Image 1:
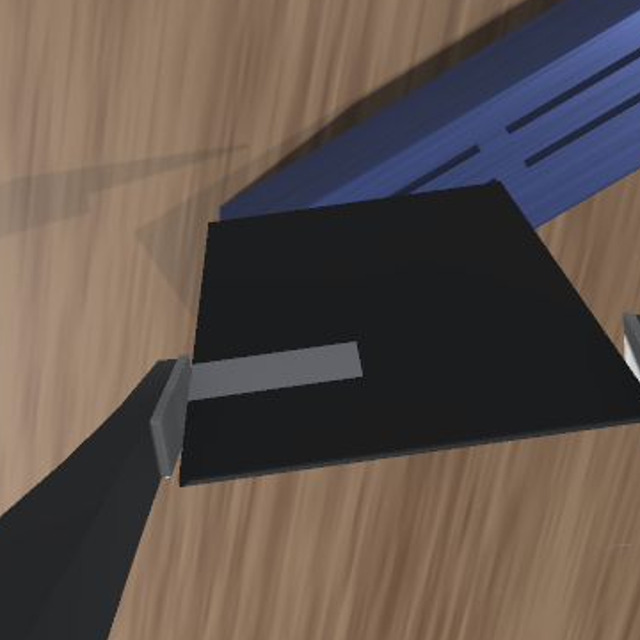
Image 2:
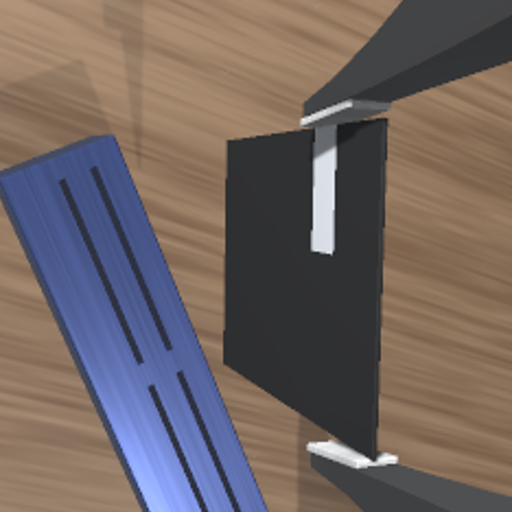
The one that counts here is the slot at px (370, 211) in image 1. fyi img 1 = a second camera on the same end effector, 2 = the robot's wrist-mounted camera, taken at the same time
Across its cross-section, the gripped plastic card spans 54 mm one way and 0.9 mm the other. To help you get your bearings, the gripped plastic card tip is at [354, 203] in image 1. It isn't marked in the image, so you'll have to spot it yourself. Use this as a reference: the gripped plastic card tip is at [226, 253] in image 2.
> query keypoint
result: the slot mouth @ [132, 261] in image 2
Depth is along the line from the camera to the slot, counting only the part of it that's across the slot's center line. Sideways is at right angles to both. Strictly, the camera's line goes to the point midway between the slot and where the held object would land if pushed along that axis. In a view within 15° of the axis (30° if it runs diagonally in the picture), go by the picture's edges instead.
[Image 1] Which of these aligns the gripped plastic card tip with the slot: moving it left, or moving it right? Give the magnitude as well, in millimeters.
right, 2.3 mm
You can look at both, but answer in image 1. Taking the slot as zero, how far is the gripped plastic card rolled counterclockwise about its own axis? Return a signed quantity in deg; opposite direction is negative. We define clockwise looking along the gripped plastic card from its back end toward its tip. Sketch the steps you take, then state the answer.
Across its tip, its midline runs from [216, 223] to [493, 184]
Matched to the slot, that would run from [236, 272] to [477, 133]
So it's rolled about 23° clockwise
So: -23
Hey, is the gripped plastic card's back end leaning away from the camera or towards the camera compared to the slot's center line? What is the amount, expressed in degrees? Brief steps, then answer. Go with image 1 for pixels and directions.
If it were straight, the gripped plastic card would be seen about 19° from end-on
It's seen about 19° from end-on
Its back end leans 19 - 19 = 0°
So: 0 degrees
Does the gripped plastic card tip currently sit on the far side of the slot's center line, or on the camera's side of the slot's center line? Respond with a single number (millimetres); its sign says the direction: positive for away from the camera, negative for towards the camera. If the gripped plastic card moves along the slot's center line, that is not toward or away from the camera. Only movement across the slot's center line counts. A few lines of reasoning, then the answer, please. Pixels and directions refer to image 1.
Image 1: tip at [354, 203], slot at [370, 211]
Image 2: tip at [226, 253], slot at [132, 261]
Let g be the gap along the axis, d the offset away from image 1's camera, and s the offset to the right in image 1
s ≈ -2.3 mm
In image 1 it looks -2.5 mm out along the axis: 0.33 g + 0.94 d + 0.01 s = -2.5
In image 2 it looks 18.2 mm out along the axis: 0.23 g - 0.69 d + 0.69 s = 18.2
Solving: g = 38.1 mm, d = -16.0 mm
So: -16.0
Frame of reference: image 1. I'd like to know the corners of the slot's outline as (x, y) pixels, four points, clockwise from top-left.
[263, 270], [475, 144], [479, 152], [267, 277]
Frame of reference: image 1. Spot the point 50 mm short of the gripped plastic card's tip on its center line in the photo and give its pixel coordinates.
[384, 316]
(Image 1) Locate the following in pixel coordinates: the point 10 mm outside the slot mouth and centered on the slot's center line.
[376, 226]
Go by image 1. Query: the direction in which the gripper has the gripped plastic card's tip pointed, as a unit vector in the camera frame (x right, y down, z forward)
[-0.05, -0.35, 0.94]
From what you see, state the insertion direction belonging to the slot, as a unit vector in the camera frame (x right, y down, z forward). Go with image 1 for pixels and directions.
[-0.08, -0.33, 0.94]
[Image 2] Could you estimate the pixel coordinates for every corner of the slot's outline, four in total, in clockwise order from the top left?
[90, 170], [97, 167], [172, 347], [166, 350]
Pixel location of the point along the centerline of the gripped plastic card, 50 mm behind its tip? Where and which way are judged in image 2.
[299, 272]
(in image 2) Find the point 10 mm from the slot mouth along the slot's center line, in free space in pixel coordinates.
[140, 265]
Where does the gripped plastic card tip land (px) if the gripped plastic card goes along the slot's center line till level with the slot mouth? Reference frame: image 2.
[186, 238]
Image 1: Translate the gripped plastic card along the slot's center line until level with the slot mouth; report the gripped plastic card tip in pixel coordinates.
[333, 151]
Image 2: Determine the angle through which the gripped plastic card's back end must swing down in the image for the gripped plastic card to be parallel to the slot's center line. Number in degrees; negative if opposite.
2
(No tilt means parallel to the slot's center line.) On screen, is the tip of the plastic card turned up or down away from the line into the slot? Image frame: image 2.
down
